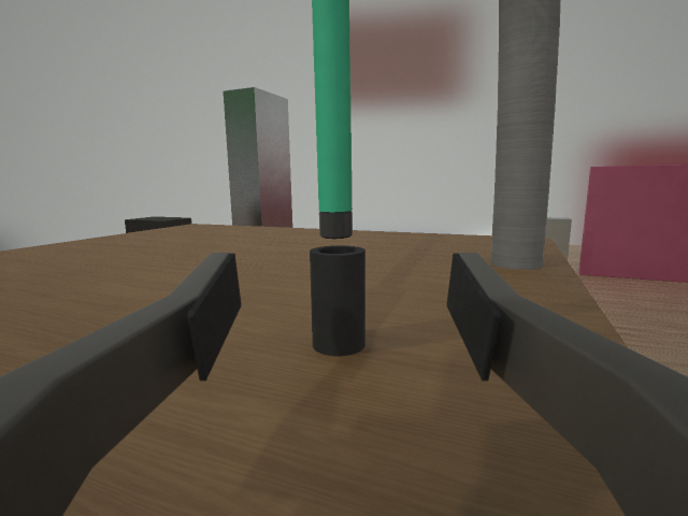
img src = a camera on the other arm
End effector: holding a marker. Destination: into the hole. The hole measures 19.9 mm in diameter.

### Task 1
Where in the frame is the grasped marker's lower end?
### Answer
[336, 236]

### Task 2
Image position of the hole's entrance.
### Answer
[337, 250]

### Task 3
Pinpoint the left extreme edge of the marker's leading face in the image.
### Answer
[321, 236]

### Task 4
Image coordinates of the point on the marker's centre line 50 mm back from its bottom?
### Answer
[334, 145]

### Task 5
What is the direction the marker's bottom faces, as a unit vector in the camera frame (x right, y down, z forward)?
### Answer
[0.02, 0.97, 0.22]

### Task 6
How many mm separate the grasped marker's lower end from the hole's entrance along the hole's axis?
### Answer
7 mm

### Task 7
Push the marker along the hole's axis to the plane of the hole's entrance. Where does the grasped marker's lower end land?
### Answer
[336, 248]

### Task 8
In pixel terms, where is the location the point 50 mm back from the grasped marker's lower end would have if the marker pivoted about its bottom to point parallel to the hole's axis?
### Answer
[334, 145]

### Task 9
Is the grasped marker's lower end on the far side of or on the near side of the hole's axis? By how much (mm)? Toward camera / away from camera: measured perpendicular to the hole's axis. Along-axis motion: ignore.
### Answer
Hard to tell from this view: probably between 3 mm to the far side and 18 mm to the far side. I'd look again from closer, or from another side.
